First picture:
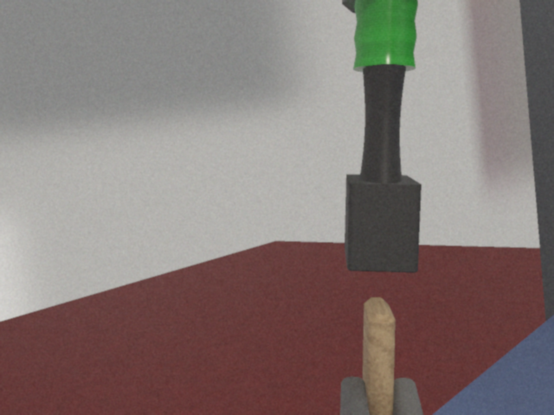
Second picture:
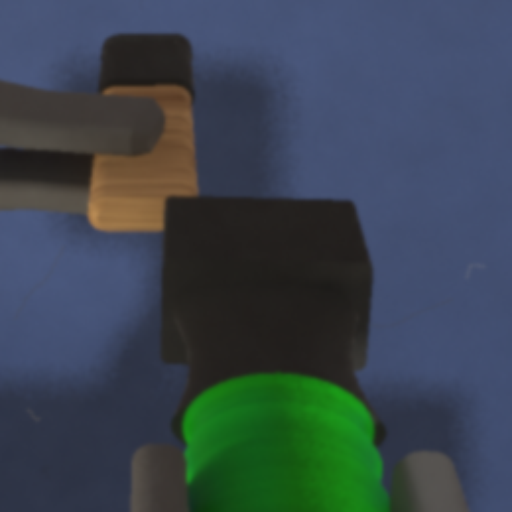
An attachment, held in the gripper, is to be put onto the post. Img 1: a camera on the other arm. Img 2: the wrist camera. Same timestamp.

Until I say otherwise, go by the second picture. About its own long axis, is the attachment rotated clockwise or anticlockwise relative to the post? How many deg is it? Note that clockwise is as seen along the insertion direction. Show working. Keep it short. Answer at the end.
Across its leading end, its midline runs from (163, 244) to (352, 249)
Matched to the post, that would run from (163, 246) to (352, 247)
So it's rolled about 1° clockwise
So: Clockwise, 1 degree
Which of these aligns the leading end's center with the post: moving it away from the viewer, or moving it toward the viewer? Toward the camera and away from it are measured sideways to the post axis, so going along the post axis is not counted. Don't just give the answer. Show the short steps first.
The second picture: leading end at (257, 246), post at (143, 217)
The first picture: leading end at (377, 259), post at (379, 305)
Let g be the gap along the axis, d the offset away from the second picture's camera, and s the offset to the right in the second picture
s ≈ 14.1 mm
In the second picture it looks 3.2 mm out along the axis: 0.42 g + 0.9 d - 0.09 s = 3.2
In the first picture it looks 9.8 mm out along the axis: 0.96 g + 0.05 d + 0.27 s = 9.8
Solving: g = 6.1 mm, d = 2.1 mm
So: Toward
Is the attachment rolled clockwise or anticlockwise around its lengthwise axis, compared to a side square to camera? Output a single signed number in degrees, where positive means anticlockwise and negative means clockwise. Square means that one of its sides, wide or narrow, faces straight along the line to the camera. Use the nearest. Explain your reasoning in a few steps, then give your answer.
Across its leading end, its midline runs from (163, 244) to (352, 249)
Square to the camera, that would run from (164, 255) to (352, 237)
So it's rolled about 8° clockwise
So: -8
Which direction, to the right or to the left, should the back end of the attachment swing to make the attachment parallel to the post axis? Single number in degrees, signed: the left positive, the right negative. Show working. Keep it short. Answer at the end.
Leading end at (257, 246)
50 mm back along its center line: (285, 494)
If it were straight, that would be at (296, 490)
The difference has a component of 11.9 px to the left
At about 11.19 px/mm, that's 11.9 / 11.19 = 1.1 mm
Its back end leans asin(1.1 / 50) = 1° that way, so its leading end points to the right
So: -1
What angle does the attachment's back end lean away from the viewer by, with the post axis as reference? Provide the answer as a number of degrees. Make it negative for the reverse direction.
0
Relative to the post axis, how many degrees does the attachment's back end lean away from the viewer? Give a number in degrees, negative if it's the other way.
0
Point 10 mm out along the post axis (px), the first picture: (380, 254)
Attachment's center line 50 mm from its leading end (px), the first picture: (385, 17)
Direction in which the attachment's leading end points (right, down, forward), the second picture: [0.09, -0.35, 0.93]
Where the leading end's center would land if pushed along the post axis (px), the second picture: (253, 225)
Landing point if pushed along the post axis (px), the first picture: (377, 287)
